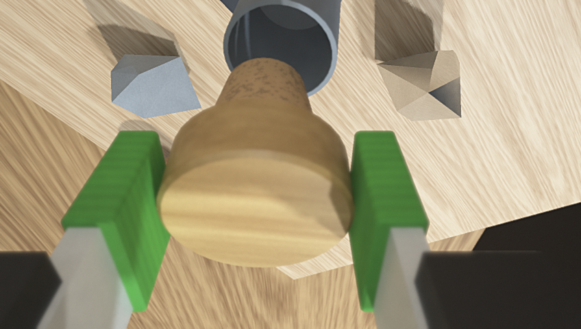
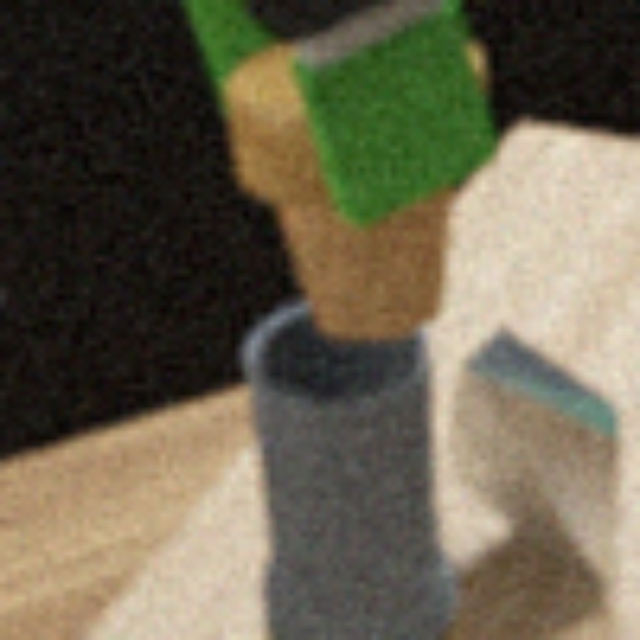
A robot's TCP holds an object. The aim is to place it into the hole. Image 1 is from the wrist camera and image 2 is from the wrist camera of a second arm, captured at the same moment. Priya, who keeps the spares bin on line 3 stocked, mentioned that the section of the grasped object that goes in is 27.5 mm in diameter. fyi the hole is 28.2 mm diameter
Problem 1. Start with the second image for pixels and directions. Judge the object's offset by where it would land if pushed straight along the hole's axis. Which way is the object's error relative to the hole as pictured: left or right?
Right
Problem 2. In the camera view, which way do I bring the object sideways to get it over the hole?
To the left
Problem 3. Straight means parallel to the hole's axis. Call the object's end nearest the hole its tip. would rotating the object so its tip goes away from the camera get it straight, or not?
yes
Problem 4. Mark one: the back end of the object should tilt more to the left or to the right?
right
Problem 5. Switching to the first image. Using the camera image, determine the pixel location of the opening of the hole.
x=279, y=55
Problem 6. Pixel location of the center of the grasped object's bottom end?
x=265, y=92
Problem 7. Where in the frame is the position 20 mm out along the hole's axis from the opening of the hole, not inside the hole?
x=268, y=102
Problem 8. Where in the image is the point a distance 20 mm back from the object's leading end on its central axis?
x=261, y=145
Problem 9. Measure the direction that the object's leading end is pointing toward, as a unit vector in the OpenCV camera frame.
[0.00, -0.74, 0.68]
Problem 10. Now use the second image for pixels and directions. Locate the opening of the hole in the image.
x=338, y=351
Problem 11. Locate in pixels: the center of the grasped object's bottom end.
x=379, y=308
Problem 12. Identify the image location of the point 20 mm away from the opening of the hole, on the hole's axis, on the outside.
x=330, y=248
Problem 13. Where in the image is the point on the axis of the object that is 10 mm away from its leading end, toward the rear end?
x=372, y=253
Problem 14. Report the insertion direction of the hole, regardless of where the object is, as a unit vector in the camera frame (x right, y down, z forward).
[0.11, 0.80, 0.59]
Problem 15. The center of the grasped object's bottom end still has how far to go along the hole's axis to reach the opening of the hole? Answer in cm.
0.81 cm
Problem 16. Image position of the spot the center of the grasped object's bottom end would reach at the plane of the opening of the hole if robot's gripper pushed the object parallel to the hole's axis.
x=381, y=348
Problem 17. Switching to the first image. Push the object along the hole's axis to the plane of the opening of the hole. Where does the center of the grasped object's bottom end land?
x=270, y=75
